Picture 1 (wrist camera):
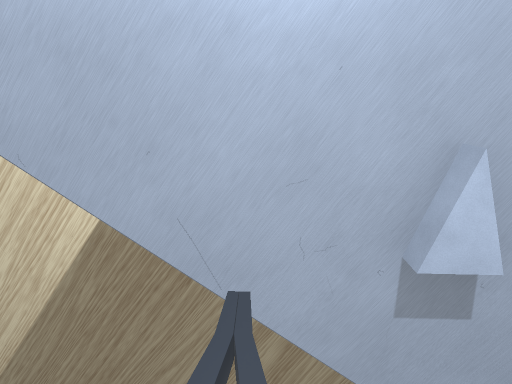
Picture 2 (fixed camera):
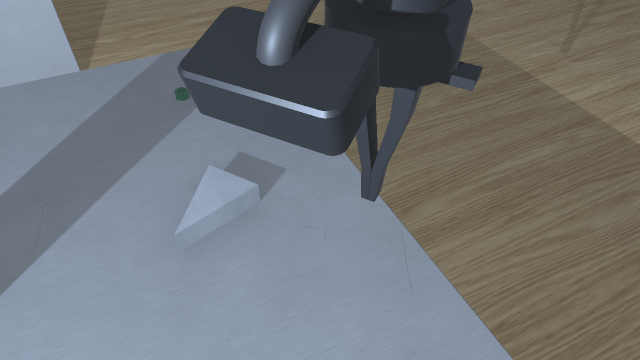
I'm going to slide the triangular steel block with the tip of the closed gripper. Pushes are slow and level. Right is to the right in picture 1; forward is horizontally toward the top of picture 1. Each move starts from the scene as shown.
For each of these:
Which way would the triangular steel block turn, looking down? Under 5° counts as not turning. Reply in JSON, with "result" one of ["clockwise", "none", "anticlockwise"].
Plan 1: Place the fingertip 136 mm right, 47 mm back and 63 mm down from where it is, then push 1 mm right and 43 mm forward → {"result": "none"}
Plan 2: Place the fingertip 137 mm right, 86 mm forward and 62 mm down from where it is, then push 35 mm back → {"result": "none"}
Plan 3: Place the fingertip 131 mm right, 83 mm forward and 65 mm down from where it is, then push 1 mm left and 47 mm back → {"result": "clockwise"}
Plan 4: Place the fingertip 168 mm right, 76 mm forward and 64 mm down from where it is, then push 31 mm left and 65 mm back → {"result": "anticlockwise"}
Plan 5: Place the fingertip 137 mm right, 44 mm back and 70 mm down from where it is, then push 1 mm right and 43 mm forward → {"result": "none"}
